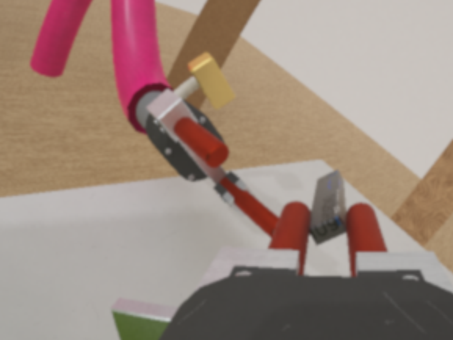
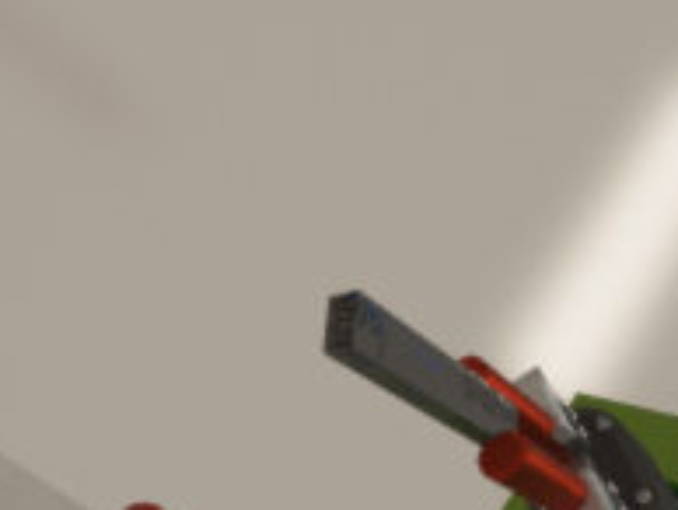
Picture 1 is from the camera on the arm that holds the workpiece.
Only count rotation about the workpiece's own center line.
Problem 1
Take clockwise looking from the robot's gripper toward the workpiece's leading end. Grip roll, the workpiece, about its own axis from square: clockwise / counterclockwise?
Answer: Counterclockwise

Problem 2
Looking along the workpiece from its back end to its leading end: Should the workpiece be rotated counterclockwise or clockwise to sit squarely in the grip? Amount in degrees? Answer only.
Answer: Clockwise, 28°

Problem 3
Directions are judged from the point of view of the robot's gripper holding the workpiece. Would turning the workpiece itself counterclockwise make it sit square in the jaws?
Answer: No
